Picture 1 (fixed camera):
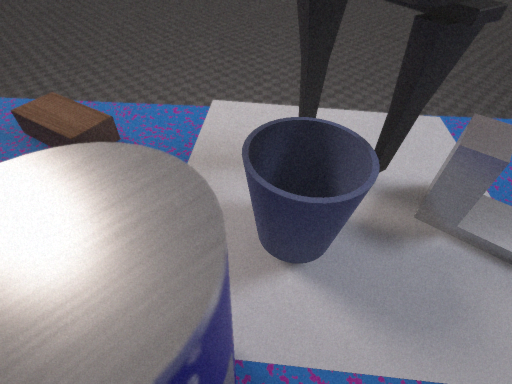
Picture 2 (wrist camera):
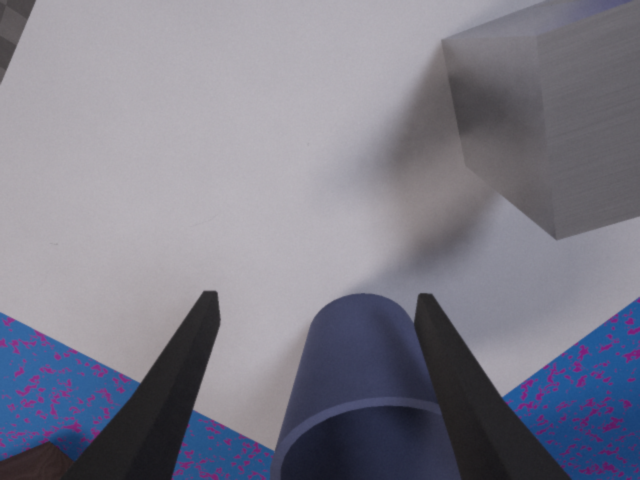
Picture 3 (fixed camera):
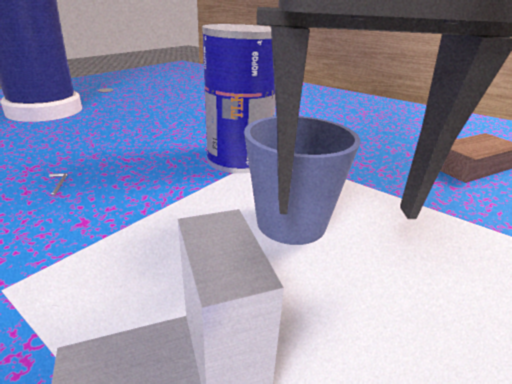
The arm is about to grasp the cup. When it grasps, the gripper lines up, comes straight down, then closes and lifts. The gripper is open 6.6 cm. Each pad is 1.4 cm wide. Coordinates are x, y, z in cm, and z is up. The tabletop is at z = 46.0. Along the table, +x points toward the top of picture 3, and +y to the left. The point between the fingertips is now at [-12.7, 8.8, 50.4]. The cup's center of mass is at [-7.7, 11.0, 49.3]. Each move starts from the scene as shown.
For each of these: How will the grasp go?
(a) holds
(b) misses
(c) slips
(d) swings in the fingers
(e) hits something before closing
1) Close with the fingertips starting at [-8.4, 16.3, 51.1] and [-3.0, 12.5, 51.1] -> c
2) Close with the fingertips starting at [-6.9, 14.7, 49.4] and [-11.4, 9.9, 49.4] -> e
